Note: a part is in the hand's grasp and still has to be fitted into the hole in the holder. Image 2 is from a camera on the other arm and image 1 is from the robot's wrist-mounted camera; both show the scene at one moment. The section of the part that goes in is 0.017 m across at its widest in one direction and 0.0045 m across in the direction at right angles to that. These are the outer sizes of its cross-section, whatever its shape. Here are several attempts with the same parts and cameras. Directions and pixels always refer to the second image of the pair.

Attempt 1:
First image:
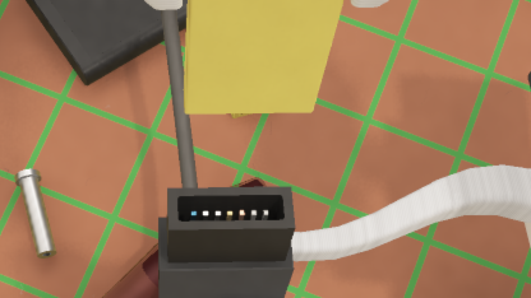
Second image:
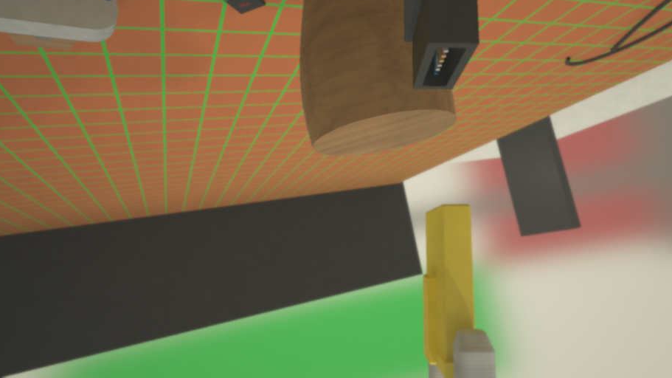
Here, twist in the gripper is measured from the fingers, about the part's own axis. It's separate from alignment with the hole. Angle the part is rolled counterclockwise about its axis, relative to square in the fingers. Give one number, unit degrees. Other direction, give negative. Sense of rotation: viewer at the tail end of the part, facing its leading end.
0

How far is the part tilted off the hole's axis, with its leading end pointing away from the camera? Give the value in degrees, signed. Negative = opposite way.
0

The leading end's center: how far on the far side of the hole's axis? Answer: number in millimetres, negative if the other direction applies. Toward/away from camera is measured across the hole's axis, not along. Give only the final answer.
0

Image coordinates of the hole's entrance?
[441, 69]

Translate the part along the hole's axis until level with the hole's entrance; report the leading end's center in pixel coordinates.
[441, 69]

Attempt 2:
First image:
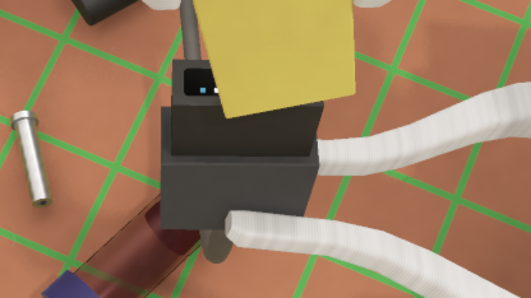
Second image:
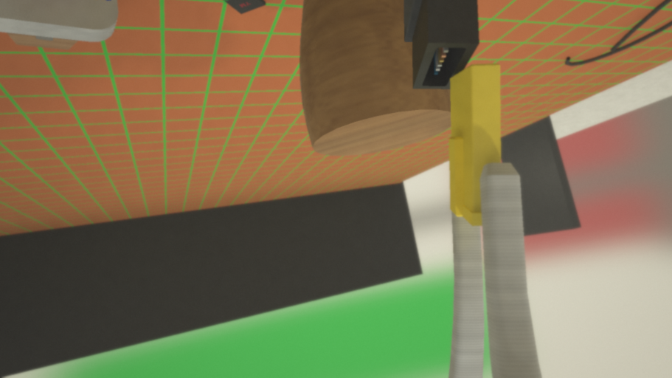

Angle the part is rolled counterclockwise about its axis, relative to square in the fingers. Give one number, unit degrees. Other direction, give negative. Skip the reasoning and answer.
0

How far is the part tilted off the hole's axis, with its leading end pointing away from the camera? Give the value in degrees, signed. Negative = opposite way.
-15

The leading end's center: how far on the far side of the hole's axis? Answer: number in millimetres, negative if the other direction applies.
-4

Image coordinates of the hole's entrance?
[441, 69]

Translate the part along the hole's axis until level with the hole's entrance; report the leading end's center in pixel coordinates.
[471, 57]

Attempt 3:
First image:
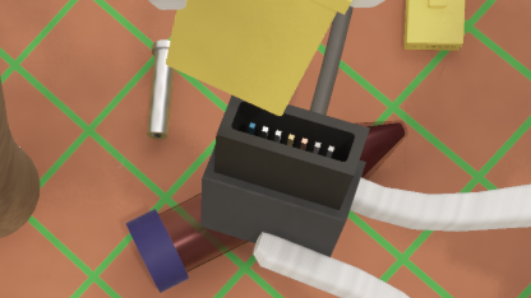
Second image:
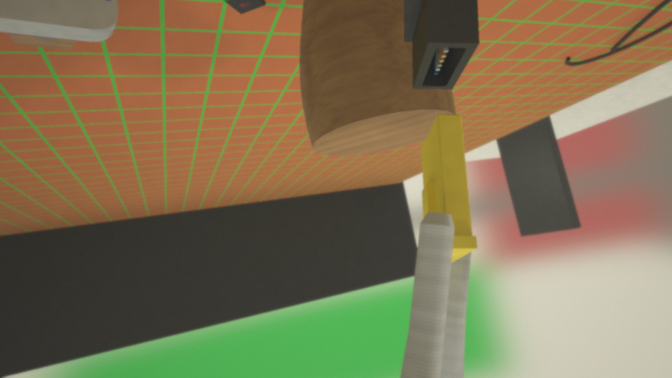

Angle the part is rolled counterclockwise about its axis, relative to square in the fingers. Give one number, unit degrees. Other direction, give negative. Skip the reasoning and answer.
-24

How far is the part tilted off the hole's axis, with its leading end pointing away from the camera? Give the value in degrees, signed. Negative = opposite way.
10

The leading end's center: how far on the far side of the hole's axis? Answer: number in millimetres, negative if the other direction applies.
10

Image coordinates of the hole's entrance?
[441, 69]

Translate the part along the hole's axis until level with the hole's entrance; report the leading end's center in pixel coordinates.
[438, 88]

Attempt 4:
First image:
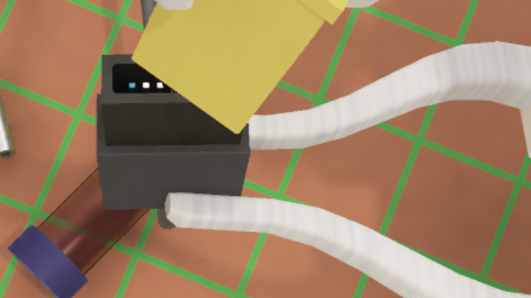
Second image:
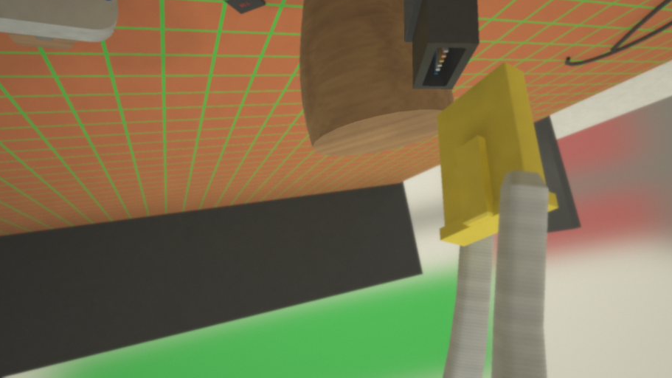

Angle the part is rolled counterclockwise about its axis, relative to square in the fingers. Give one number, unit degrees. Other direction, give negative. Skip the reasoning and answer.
-29

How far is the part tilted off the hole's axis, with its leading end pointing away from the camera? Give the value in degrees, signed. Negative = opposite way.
19

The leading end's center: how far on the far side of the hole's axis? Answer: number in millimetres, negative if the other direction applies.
-1

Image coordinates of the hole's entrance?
[441, 69]

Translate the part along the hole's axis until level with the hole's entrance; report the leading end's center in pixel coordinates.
[475, 64]

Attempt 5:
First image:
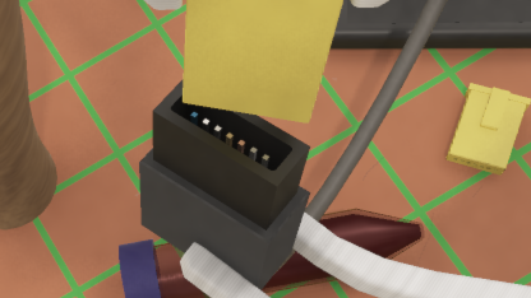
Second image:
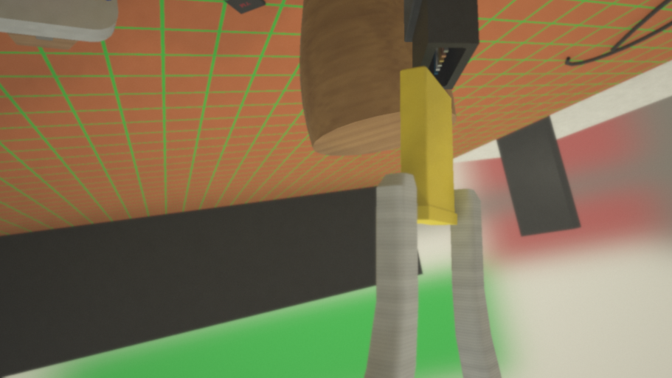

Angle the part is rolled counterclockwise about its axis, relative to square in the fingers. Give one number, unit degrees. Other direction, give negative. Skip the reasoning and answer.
-13

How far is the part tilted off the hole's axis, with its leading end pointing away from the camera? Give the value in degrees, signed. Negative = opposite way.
0

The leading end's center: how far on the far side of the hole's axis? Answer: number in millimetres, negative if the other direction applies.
-1

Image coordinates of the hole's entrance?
[441, 69]

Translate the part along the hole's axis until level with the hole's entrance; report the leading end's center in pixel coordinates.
[427, 67]
